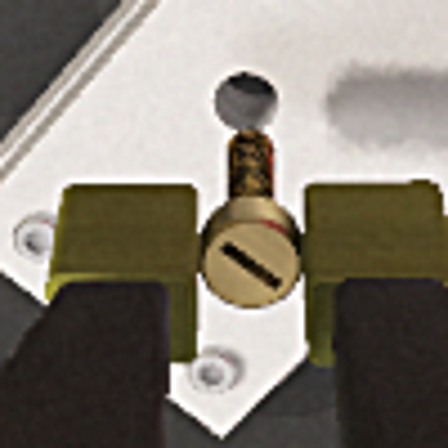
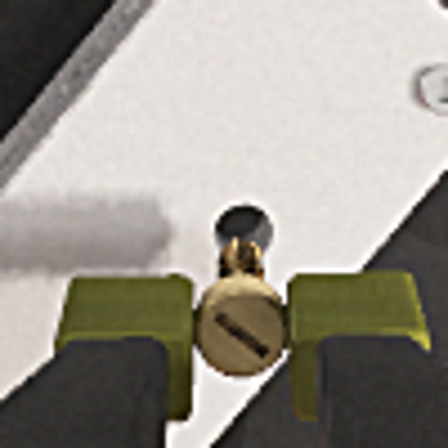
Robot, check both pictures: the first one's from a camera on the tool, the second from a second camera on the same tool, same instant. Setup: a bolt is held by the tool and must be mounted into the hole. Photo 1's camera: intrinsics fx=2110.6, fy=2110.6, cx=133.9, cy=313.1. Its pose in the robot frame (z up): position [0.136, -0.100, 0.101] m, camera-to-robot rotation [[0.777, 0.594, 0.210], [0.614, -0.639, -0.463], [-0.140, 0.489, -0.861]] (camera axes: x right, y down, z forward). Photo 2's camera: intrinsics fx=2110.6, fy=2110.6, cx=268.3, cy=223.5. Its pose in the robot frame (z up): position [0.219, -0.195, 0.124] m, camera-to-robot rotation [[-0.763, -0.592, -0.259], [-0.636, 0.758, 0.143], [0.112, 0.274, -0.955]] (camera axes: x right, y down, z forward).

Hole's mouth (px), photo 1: (246, 102)
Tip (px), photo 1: (250, 149)
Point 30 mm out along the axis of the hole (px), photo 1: (206, 270)
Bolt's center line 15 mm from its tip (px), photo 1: (250, 234)
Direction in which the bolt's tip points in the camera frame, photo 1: [0.04, -0.49, 0.87]
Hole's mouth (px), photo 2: (243, 233)
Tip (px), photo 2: (240, 260)
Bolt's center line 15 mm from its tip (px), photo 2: (241, 314)
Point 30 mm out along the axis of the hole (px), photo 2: (281, 339)
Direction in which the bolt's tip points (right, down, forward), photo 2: [-0.02, -0.28, 0.96]
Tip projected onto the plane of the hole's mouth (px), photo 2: (230, 232)
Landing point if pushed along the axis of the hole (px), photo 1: (260, 105)

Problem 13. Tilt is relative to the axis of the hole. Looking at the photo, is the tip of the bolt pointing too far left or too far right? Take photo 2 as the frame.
It's pointing too far right.

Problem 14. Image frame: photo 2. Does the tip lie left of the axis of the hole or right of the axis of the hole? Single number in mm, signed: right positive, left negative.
-1

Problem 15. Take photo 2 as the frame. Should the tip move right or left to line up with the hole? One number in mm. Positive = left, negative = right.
-1
